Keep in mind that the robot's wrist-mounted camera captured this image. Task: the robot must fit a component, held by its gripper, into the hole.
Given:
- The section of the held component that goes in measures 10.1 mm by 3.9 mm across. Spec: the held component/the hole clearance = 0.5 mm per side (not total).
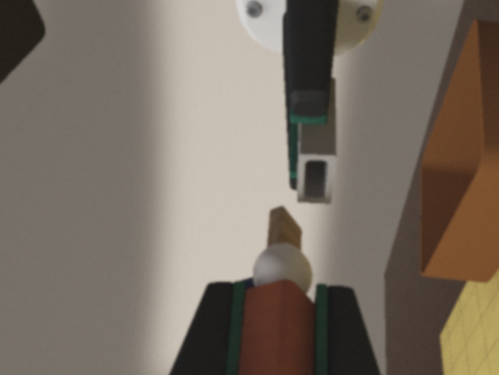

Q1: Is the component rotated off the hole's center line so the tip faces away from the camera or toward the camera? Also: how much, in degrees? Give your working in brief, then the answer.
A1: If it were straight, the component would be seen about 49° from end-on
It's seen about 49° from end-on
Its back end leans 49 - 49 = 0°
Final answer: 0°
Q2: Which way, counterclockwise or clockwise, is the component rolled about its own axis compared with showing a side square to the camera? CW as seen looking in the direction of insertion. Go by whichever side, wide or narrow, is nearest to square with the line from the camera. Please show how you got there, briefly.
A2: Across its tip, its midline runs from (279, 222) to (293, 217)
Square to the camera, that would run from (278, 219) to (294, 220)
So it's rolled about 32° counterclockwise
Final answer: Counterclockwise
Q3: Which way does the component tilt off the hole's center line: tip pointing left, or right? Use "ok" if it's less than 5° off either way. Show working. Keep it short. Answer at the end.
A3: Tip at (286, 220)
30 mm back along its center line: (279, 330)
If it were straight, that would be at (281, 331)
The difference has a component of 2.2 px left
At about 4.71 px/mm, that's 2.2 / 4.71 = 0.5 mm
Its back end leans asin(0.5 / 30) = 1° that way, so its tip points right
Final answer: ok
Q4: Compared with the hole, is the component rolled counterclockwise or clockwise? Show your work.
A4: Across its tip, its midline runs from (279, 222) to (293, 217)
Matched to the hole, that would run from (278, 219) to (294, 220)
So it's rolled about 30° counterclockwise
Final answer: Counterclockwise
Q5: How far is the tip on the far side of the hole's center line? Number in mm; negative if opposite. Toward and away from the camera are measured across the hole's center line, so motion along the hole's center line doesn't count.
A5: 10.1
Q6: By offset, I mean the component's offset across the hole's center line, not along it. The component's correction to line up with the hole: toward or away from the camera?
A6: Toward
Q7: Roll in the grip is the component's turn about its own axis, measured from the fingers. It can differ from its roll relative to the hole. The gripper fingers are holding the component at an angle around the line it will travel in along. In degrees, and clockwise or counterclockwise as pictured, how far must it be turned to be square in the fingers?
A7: 30 degrees, clockwise
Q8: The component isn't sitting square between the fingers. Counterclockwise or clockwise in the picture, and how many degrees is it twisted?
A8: Counterclockwise, 30°
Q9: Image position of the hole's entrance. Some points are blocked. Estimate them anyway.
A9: (315, 180)
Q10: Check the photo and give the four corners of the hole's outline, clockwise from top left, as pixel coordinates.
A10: (305, 160), (329, 161), (324, 199), (303, 198)
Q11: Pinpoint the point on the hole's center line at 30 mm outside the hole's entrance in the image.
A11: (314, 295)
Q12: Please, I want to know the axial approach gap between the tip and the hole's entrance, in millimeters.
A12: 2.7 mm
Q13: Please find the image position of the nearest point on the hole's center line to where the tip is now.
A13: (315, 189)
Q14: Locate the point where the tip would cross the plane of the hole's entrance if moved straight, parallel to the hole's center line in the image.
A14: (286, 211)
